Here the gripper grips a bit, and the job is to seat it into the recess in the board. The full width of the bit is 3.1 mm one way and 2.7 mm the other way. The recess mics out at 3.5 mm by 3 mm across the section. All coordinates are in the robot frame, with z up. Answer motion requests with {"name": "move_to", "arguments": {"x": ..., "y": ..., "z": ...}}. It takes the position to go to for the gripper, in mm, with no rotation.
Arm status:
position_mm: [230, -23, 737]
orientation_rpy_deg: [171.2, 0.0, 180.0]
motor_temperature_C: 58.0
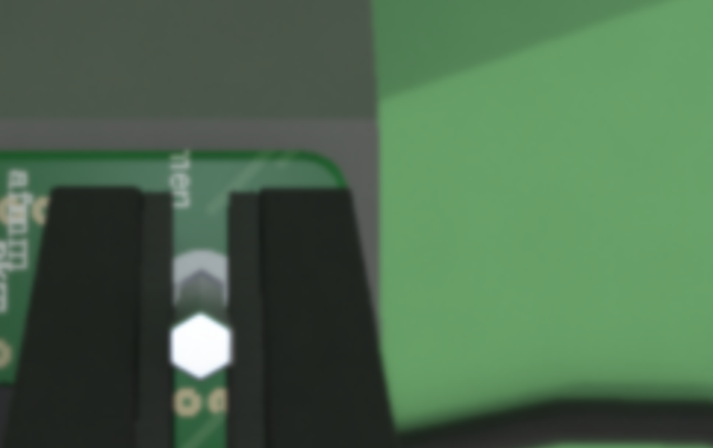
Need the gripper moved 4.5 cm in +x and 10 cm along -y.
{"name": "move_to", "arguments": {"x": 275, "y": -123, "z": 737}}
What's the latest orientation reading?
[171.2, 0.0, 180.0]
